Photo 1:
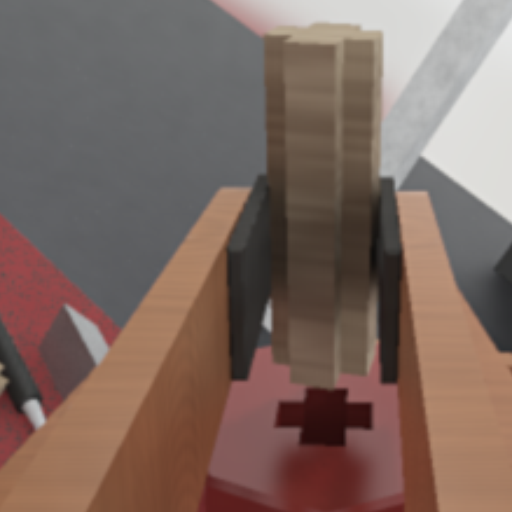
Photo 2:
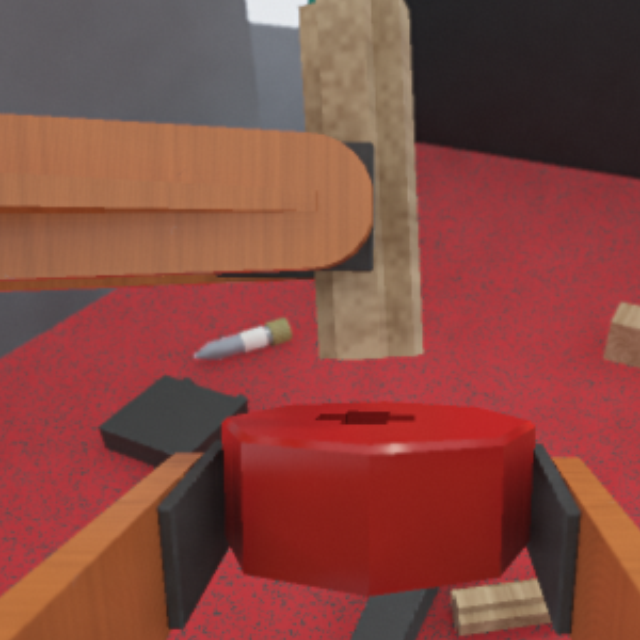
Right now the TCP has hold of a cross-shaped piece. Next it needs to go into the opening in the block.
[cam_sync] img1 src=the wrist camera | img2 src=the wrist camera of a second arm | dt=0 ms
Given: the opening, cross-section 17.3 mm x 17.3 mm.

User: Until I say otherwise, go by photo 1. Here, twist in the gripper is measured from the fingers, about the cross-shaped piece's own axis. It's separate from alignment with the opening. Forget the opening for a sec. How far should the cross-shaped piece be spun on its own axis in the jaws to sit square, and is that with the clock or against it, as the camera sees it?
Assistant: 12 degrees against the clock
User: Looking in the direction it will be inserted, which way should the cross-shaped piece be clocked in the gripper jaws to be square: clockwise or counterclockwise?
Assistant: Counterclockwise
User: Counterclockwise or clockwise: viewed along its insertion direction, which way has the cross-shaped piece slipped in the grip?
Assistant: It has slipped clockwise in the grip.
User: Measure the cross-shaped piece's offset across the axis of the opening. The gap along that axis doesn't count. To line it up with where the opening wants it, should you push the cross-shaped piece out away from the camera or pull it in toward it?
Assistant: Pull in
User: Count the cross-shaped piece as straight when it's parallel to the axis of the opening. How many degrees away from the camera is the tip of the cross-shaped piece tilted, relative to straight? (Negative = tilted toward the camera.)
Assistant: 3°
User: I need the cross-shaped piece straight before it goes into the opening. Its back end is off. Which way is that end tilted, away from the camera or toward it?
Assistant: Toward the camera.
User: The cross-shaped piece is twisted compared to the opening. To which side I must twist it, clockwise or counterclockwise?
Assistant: Counterclockwise
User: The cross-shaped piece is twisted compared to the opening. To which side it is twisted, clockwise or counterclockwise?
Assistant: Clockwise
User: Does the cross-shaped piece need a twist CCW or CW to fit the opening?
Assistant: It needs a 12° twist CCW.
